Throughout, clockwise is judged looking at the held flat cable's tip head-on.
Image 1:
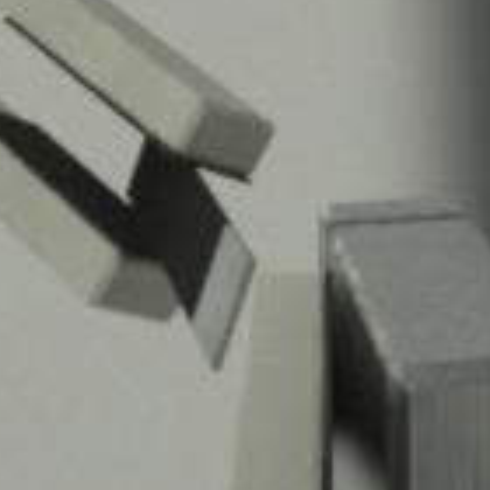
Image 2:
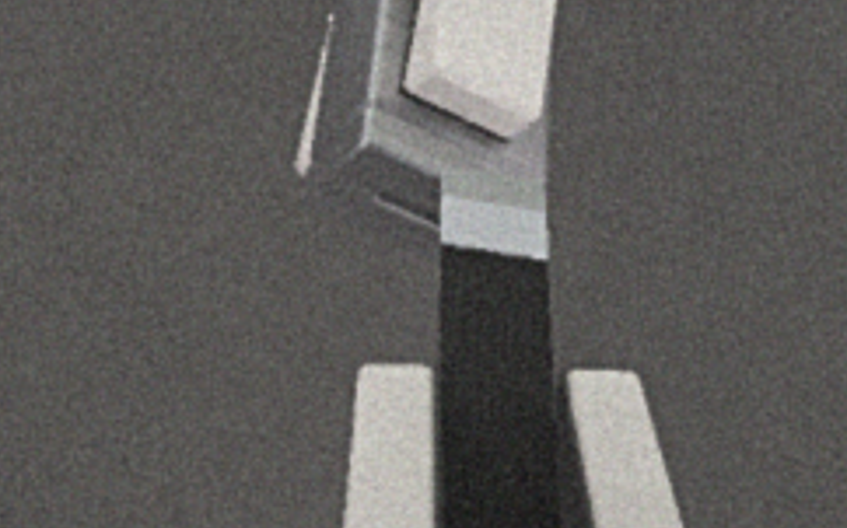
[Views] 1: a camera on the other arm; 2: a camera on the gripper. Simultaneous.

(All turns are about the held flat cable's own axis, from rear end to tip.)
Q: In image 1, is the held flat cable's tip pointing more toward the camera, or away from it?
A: toward

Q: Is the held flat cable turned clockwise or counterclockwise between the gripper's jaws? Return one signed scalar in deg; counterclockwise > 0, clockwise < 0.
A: 11
